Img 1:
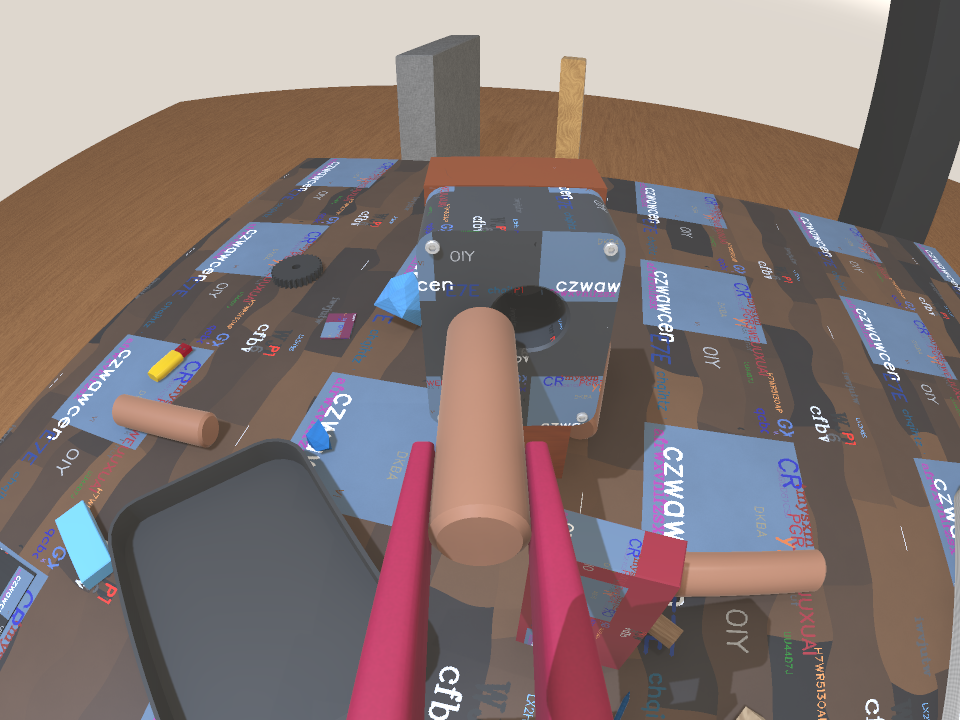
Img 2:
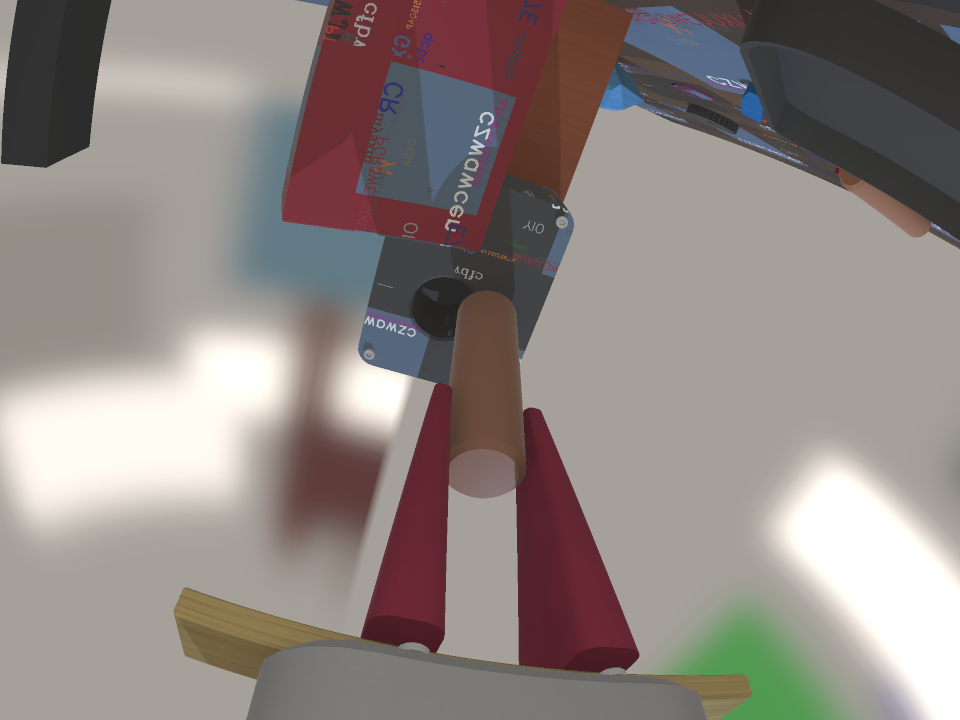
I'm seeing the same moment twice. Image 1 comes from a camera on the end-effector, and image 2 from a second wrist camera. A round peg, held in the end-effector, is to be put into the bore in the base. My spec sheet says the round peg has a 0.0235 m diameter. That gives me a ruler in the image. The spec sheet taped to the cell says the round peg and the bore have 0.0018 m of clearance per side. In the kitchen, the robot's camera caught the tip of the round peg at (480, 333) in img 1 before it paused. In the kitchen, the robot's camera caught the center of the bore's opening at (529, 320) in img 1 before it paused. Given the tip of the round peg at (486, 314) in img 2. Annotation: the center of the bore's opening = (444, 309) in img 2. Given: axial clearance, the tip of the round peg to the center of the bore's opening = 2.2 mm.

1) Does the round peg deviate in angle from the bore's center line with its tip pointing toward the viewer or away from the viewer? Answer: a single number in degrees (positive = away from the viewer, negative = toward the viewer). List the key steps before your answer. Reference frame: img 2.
If it were straight, the round peg would be seen about 24° from end-on
It's seen about 30° from end-on
Its back end leans 30 - 24 = 6° away from the viewer, so its tip points toward the viewer
Answer: -6
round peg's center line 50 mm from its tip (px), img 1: (480, 431)
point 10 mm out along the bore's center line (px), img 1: (531, 338)
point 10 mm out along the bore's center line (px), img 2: (442, 319)
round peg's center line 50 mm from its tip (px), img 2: (485, 390)
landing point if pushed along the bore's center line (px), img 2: (486, 312)
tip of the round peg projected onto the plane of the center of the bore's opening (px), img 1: (480, 329)
